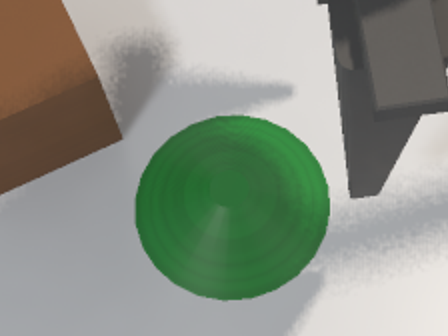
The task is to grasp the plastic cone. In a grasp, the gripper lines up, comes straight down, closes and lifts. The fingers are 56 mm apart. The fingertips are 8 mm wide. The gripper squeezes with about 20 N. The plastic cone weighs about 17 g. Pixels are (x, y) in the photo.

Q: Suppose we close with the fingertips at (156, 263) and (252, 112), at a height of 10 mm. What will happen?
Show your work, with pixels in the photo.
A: Way in: clear.
The fingers overlap it by 5 mm from their tips.
They meet a corner or a slope.
That's too steep for friction to hold.
Answer: It slips out of the fingers as they lift.
